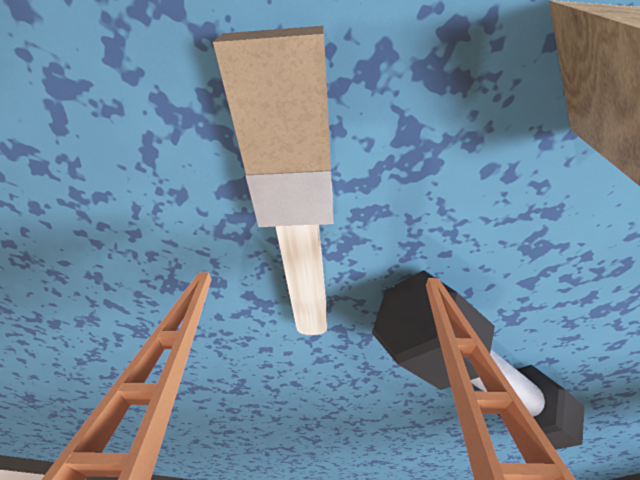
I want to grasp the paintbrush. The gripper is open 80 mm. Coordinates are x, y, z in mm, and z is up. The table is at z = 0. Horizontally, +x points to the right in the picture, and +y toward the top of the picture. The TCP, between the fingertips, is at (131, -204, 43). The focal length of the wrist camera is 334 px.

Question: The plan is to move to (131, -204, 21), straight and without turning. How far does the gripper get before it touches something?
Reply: All the way
